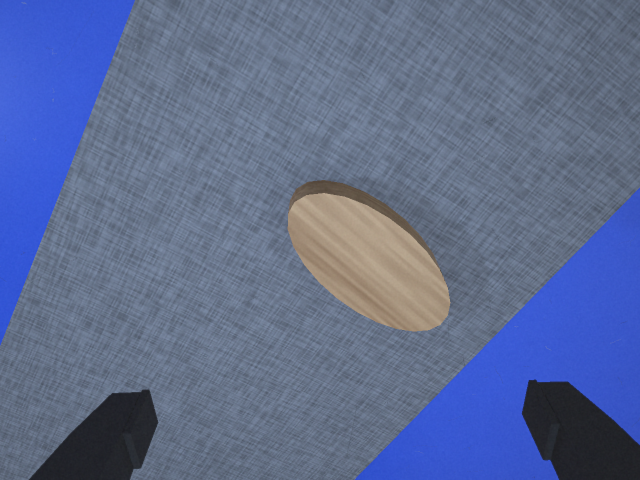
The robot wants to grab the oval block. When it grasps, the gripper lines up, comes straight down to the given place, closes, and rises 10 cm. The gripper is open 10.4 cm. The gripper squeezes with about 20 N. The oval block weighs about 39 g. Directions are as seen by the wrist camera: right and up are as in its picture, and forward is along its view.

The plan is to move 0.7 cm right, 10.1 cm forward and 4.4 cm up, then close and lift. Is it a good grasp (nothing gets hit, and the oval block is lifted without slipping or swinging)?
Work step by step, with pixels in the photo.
Open fingertips: (237, 246) and (451, 239)
Their height above the table: 1.1 cm
Way in: clear.
The fingers overlap it by 0.6 cm from their tips.
Width at the pads: 6.6 cm
Once gripped, the pads press on it about 10° from head-on.
Weight: about 39 g
Center of mass: (370, 258), 1.2 cm horizontally from the middle of where it's gripped
The pads can hold that.
Answer: Yes.

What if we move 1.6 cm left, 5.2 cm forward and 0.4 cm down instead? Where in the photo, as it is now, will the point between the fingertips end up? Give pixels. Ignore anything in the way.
(292, 366)
